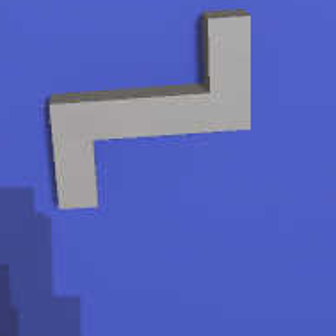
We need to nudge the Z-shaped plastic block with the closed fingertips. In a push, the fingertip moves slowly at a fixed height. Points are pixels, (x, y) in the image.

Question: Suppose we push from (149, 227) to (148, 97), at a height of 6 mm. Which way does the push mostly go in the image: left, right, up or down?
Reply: up

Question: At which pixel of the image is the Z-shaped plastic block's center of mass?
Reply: (149, 111)

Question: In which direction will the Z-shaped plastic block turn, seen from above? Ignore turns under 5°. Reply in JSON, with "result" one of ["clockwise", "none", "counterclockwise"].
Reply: {"result": "none"}
